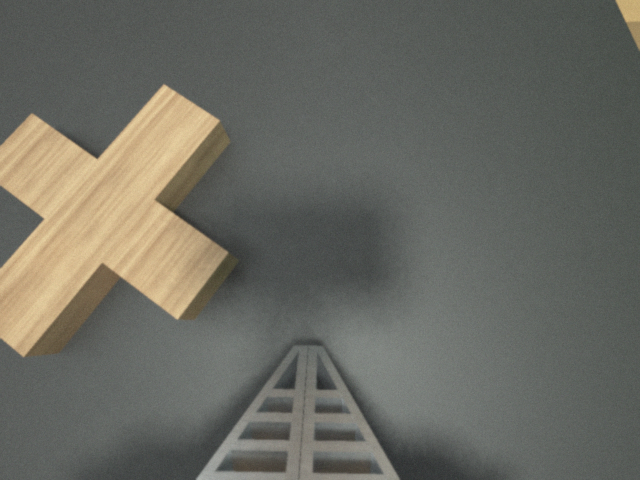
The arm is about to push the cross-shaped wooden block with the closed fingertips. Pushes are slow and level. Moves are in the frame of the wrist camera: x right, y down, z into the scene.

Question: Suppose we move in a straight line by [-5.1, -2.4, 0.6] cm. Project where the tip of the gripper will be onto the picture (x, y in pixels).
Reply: [157, 280]

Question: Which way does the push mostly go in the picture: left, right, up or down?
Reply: left

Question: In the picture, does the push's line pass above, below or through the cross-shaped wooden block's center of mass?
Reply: Below it

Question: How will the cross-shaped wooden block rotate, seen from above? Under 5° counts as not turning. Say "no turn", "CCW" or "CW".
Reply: CW

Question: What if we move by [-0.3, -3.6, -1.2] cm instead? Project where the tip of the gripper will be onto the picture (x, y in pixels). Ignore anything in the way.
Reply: [296, 242]
